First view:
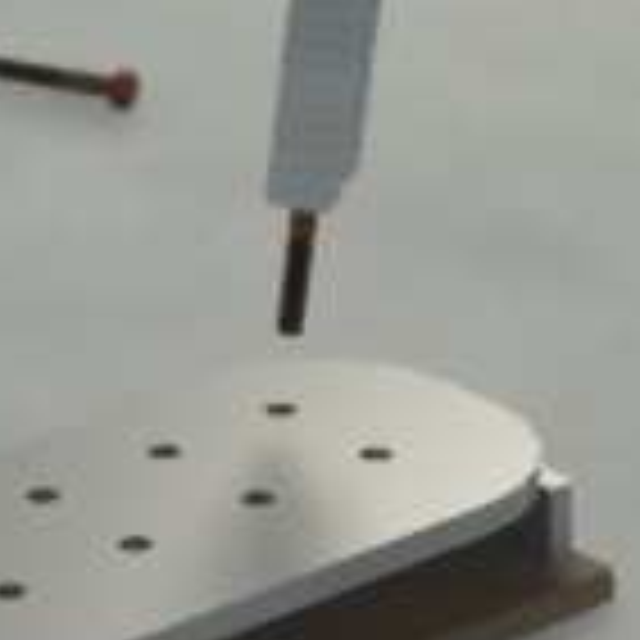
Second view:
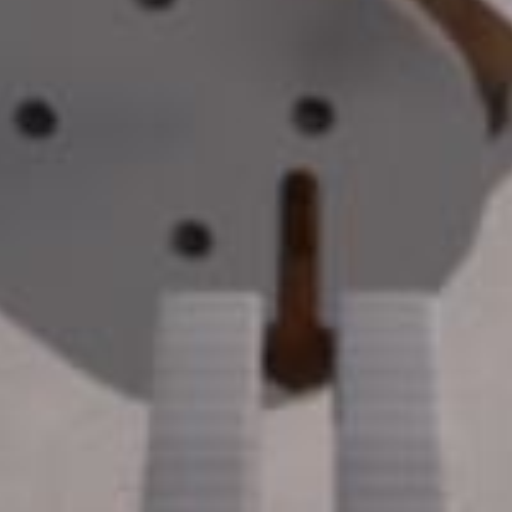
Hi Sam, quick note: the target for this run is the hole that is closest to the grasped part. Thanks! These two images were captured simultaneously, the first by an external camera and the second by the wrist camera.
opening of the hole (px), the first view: (280, 409)
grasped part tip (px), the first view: (289, 332)
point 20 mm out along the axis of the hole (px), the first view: (277, 233)
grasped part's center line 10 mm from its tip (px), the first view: (300, 241)
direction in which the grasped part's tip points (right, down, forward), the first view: [-0.09, 0.94, 0.34]
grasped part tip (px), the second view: (299, 184)
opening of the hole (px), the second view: (312, 116)
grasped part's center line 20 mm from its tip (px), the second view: (297, 360)
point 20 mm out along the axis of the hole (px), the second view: (282, 248)
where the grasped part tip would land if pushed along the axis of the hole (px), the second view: (312, 128)
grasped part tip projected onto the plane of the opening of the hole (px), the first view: (290, 410)

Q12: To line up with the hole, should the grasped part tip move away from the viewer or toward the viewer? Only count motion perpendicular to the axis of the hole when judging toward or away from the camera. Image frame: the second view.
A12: toward

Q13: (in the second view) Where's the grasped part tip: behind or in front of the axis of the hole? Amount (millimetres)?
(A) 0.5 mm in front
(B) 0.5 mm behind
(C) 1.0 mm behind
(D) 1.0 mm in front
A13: C

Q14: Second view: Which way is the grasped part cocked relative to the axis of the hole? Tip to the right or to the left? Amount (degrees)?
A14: left, 7.2 degrees

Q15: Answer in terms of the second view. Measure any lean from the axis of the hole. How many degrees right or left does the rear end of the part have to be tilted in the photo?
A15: 7.2° left.

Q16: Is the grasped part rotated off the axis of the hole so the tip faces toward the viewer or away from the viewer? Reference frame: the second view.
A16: toward

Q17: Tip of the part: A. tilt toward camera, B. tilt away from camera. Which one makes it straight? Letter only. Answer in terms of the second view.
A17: B

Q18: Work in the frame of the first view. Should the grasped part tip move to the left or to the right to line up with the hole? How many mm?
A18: left, 1.0 mm
